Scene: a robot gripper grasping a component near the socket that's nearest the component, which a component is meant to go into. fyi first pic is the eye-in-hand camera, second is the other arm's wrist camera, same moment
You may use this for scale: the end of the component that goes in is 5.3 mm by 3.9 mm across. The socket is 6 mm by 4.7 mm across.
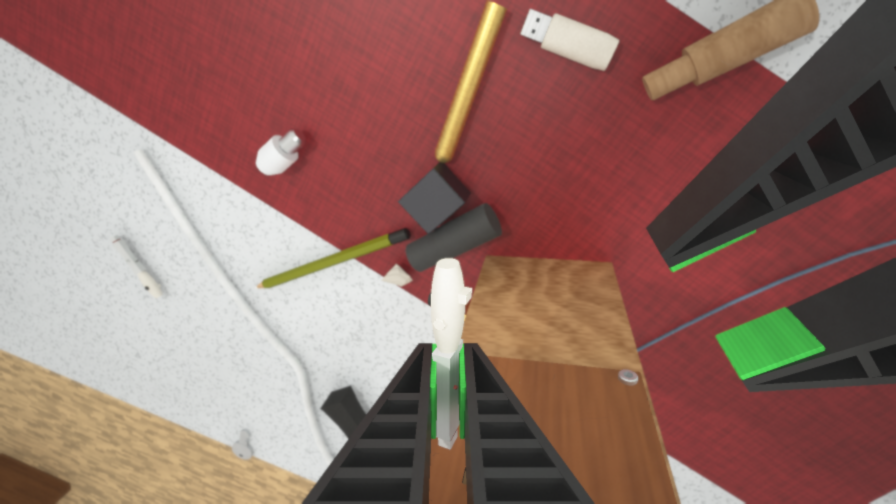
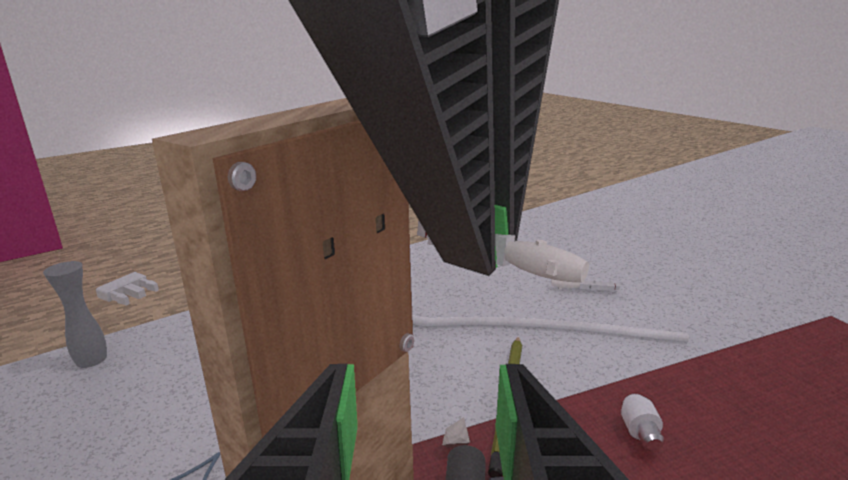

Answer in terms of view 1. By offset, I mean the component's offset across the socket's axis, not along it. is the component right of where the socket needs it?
no
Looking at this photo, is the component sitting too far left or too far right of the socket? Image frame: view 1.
It's sitting too far left.
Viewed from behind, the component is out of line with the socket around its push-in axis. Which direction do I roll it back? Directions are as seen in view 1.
Counterclockwise
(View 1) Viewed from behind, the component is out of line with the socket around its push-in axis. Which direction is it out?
Clockwise
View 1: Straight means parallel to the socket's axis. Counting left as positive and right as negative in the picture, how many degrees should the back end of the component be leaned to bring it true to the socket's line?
2°
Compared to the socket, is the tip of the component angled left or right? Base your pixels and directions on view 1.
Left.
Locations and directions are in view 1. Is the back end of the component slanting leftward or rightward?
It slants rightward.
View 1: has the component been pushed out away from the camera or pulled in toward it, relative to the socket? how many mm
pushed out away from the camera, 2.5 mm
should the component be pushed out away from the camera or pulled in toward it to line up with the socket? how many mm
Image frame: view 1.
pulled in toward the camera, 2.5 mm
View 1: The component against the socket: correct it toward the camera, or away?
toward the camera
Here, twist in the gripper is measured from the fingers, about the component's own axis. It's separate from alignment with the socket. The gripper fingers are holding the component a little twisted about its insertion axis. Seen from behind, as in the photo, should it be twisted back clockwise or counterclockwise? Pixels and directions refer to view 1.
Counterclockwise
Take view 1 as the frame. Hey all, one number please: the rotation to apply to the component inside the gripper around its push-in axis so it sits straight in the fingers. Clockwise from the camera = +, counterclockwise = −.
-24°
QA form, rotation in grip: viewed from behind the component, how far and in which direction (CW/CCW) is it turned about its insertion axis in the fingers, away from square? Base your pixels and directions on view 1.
24° CW
